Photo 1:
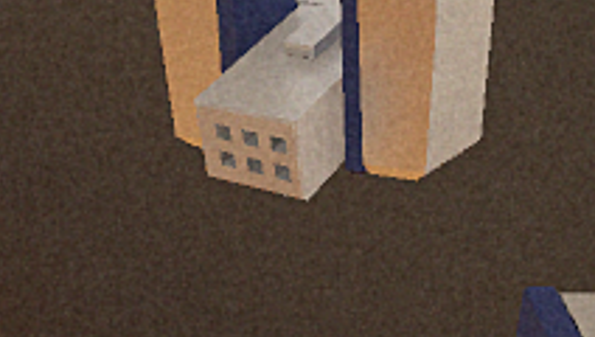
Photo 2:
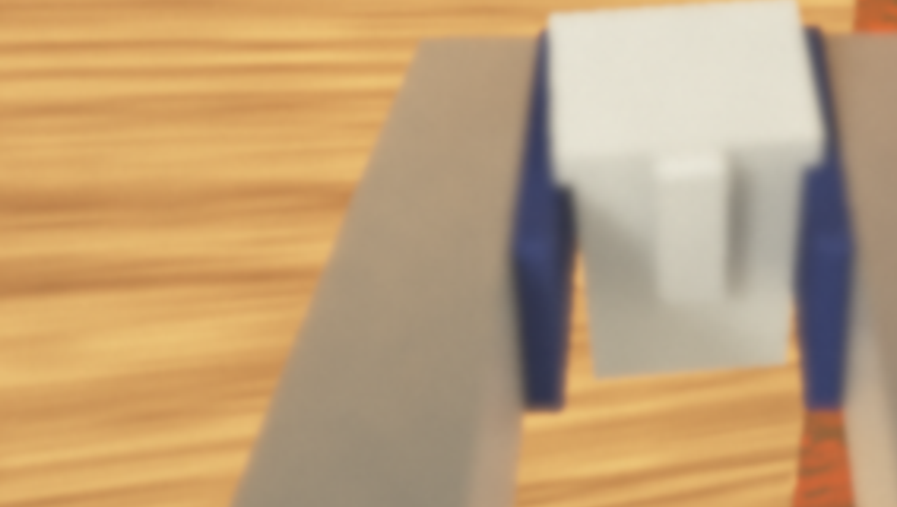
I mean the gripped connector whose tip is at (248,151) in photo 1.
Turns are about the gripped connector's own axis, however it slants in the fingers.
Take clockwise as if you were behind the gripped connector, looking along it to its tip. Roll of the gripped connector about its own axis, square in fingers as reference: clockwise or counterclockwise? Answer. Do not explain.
Counterclockwise

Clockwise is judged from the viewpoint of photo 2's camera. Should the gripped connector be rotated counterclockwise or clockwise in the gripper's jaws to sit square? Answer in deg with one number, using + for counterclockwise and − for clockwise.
-4.6

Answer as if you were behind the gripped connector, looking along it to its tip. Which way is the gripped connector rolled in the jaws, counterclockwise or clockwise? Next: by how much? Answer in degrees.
Counterclockwise, 4.6 degrees

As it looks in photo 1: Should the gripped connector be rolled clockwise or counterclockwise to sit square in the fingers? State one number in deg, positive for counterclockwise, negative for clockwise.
+4.6
